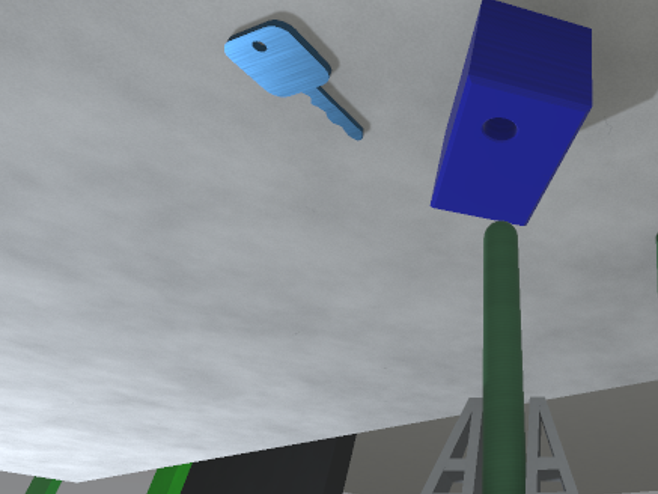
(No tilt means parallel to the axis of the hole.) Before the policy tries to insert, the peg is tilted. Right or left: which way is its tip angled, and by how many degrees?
Left, 6 degrees
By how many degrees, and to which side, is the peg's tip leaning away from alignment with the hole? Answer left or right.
6 degrees, left
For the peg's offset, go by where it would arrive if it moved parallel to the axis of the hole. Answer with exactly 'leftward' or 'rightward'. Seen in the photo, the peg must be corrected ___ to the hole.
leftward
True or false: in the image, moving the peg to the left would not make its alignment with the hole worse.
True
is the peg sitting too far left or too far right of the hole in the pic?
too far right
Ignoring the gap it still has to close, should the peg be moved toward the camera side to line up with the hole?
Yes
